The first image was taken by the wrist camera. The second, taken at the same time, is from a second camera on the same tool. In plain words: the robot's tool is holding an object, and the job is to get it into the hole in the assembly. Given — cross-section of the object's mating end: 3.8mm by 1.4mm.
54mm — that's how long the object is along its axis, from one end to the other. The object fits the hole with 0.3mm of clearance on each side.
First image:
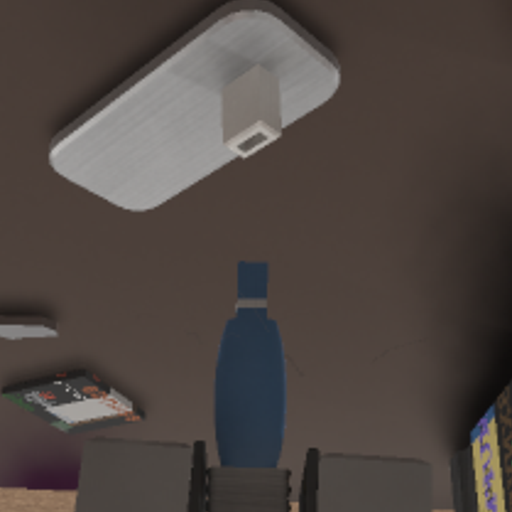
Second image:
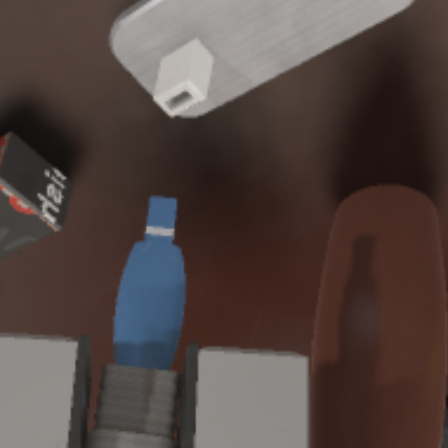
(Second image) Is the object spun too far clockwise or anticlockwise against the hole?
clockwise
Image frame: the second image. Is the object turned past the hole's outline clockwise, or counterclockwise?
clockwise
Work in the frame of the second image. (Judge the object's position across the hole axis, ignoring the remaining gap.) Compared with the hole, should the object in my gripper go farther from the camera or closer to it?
It should go closer to the camera.
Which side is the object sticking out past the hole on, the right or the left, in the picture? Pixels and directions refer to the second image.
right
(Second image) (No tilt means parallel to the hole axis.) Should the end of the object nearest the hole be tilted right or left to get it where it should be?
right
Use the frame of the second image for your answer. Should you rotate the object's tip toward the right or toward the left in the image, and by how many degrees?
Toward the right, 3.1°
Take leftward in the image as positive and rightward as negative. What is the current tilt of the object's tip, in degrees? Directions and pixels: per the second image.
3.1°
